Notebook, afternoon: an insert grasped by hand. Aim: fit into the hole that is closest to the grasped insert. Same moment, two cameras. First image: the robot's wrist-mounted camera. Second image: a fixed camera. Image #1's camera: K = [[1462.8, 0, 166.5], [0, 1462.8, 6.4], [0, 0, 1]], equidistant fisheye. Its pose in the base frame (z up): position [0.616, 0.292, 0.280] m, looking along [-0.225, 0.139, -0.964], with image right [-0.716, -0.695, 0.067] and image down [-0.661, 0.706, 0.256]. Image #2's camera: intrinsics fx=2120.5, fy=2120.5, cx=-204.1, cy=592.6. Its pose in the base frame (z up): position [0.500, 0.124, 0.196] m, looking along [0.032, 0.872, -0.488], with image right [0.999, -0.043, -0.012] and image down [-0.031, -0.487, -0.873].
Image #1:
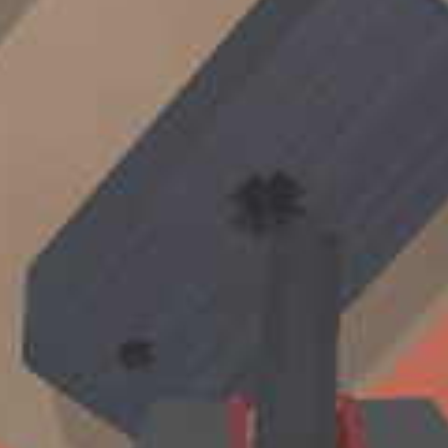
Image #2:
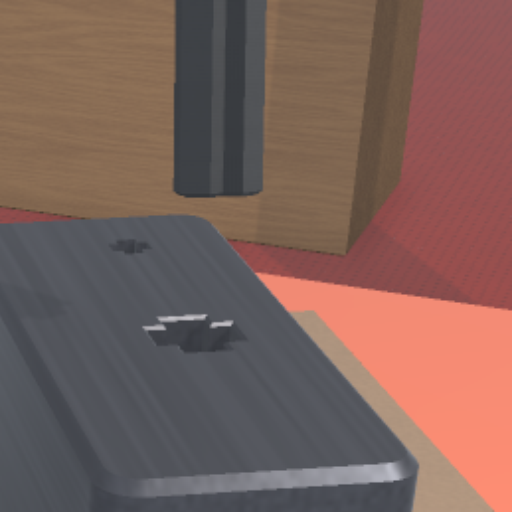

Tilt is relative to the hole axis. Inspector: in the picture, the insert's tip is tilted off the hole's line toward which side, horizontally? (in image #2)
Right

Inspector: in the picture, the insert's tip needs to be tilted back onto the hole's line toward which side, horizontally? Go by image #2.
Left

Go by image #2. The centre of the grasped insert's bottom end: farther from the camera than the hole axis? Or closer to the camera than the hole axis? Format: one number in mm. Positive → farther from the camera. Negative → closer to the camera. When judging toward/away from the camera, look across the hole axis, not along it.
-3.0

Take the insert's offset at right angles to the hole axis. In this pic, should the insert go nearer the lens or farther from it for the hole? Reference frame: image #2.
Farther
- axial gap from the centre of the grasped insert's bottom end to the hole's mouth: 15.8 mm
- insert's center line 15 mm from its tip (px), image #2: (220, 36)
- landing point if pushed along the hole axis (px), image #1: (285, 189)
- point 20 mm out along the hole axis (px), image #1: (292, 276)
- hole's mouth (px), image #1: (268, 208)
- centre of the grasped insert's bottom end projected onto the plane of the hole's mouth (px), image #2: (204, 345)
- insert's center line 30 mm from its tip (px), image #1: (296, 415)
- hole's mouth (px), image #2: (195, 333)

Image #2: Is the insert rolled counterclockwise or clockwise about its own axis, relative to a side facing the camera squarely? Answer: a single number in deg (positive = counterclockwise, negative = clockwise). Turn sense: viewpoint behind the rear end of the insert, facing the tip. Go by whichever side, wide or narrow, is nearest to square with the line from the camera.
-32.8

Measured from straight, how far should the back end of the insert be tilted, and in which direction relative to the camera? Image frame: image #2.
14.3°, toward the camera

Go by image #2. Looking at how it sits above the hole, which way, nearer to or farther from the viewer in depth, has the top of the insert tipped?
Away from the viewer
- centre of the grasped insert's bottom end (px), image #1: (304, 240)
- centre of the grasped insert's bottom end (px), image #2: (217, 195)
